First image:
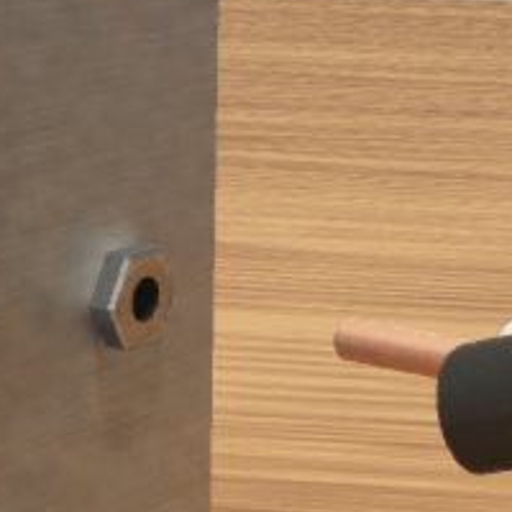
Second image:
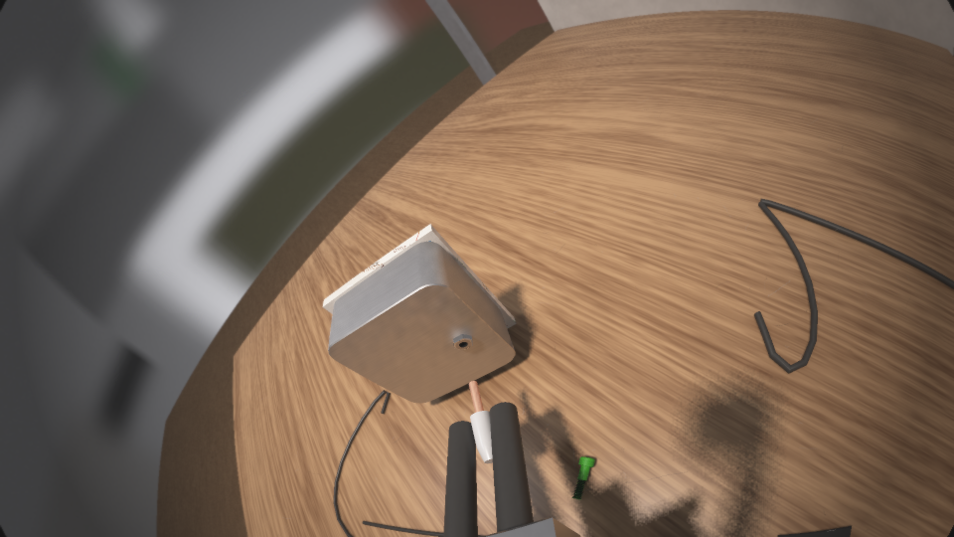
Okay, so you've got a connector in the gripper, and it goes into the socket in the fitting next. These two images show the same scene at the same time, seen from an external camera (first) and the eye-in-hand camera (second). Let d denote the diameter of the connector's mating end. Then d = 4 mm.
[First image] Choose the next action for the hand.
It's lined up and straight, so slide it straight in.
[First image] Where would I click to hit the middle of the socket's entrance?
(145,299)
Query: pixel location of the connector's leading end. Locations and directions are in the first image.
(342,337)
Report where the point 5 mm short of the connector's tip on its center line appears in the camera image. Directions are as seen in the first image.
(387,346)
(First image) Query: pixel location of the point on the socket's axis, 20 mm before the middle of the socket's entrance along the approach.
(313,333)
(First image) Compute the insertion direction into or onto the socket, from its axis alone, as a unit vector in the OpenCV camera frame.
[-0.81, -0.25, 0.53]
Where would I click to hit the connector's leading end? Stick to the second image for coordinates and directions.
(472,382)
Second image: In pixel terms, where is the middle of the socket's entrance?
(463,344)
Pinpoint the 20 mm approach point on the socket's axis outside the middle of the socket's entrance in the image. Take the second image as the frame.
(471,377)
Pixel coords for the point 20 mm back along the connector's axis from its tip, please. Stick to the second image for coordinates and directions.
(481,419)
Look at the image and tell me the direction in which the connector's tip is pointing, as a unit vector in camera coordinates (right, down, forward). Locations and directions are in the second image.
[-0.20, -0.62, 0.76]
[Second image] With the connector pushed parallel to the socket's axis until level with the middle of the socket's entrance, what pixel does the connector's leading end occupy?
(463,344)
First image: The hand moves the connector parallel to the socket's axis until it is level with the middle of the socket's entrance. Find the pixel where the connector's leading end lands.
(147,298)
